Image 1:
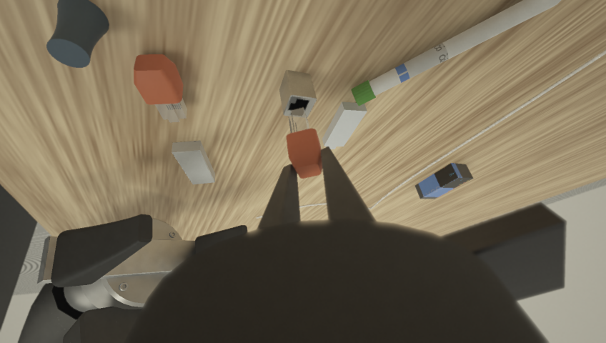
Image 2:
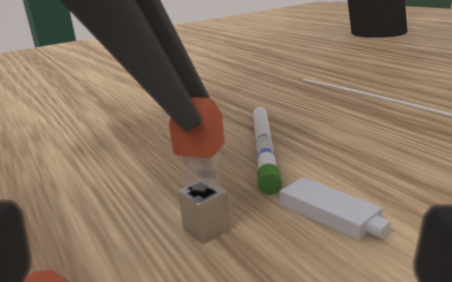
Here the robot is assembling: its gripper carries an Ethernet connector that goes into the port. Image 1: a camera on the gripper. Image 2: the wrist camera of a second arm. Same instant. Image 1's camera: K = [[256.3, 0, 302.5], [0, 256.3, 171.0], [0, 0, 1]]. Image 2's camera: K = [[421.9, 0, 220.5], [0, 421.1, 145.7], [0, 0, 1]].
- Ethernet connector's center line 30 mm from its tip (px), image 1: [307, 166]
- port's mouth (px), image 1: [299, 107]
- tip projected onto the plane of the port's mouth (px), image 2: [204, 192]
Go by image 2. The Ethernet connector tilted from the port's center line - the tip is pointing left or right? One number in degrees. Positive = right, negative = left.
1
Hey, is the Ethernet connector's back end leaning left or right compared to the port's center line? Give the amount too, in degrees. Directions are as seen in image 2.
left, 1°
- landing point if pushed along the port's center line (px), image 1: [298, 110]
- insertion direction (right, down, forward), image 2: [0.08, 0.91, 0.41]
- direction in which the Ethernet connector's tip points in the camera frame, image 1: [-0.13, -0.88, 0.47]
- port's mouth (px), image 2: [202, 190]
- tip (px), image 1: [299, 116]
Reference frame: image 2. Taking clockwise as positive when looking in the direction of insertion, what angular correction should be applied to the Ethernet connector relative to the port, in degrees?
32°
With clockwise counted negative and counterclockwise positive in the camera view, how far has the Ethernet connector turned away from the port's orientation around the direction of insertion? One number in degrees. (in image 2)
+32°
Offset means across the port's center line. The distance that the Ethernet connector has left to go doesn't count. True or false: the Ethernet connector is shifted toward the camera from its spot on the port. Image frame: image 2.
True
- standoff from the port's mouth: 3.9 mm
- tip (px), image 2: [203, 183]
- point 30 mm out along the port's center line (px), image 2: [193, 118]
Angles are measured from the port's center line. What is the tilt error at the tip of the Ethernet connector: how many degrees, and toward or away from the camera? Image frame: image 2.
2° away from the camera
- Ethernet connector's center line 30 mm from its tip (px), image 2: [194, 110]
